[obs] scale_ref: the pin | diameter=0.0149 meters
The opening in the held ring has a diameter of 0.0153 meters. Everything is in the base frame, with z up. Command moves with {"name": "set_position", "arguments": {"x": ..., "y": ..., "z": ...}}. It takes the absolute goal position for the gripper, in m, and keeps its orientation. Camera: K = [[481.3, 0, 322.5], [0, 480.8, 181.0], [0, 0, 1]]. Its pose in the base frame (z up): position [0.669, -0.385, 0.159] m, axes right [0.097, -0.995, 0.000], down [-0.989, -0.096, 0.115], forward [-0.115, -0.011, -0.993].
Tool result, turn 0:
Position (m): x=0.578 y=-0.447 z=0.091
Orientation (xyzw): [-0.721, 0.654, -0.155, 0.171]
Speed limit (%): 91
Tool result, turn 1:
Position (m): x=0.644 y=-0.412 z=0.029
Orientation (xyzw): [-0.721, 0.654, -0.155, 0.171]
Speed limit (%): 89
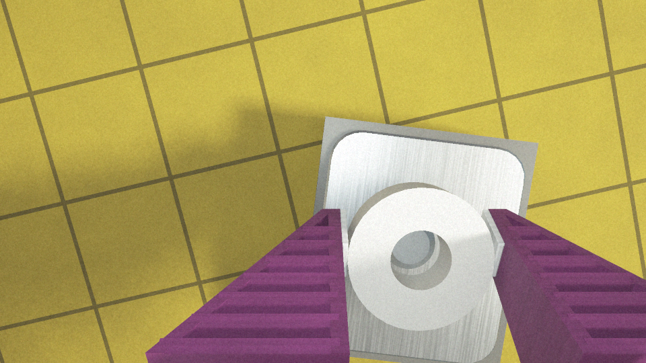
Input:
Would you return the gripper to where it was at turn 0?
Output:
{"name": "set_position", "arguments": {"x": 0.578, "y": -0.447, "z": 0.091}}

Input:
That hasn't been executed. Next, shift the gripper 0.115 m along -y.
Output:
{"name": "set_position", "arguments": {"x": 0.644, "y": -0.527, "z": 0.029}}

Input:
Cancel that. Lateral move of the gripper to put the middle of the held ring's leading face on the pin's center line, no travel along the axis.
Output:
{"name": "set_position", "arguments": {"x": 0.644, "y": -0.412, "z": 0.029}}
